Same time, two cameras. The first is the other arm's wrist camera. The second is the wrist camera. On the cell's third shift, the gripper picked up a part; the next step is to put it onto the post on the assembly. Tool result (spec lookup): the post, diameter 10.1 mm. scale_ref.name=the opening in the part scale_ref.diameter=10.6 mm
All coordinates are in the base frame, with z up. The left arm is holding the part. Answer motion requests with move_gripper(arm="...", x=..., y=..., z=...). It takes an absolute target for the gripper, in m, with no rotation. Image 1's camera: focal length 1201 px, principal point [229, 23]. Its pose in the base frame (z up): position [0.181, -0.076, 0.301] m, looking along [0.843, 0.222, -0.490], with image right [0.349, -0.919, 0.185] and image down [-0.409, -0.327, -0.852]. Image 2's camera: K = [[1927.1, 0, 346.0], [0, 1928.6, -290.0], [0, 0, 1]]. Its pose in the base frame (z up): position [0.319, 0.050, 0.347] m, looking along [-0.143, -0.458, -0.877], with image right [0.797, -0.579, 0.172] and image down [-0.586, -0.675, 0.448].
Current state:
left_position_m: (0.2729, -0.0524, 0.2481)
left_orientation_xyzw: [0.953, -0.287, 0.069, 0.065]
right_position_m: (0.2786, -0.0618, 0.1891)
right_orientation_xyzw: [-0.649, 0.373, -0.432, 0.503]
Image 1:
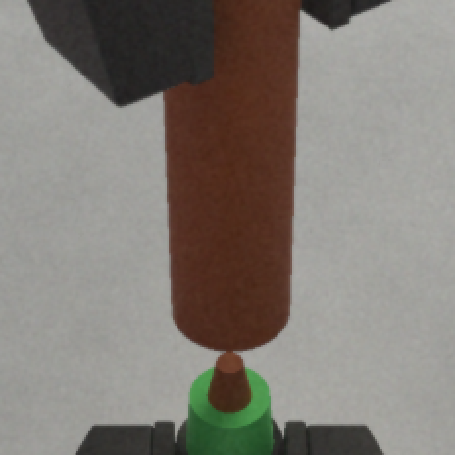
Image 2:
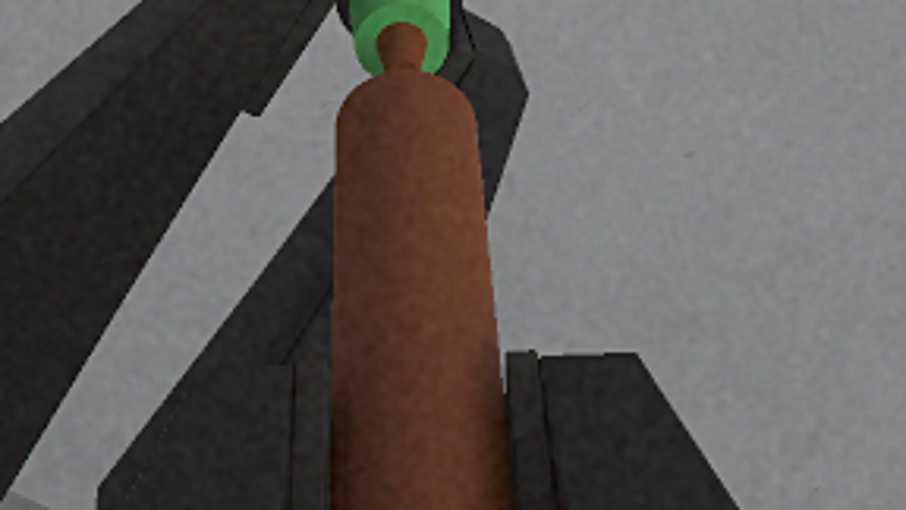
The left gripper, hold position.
move_gripper(arm="left", x=0.2729, y=-0.0524, z=0.2481)
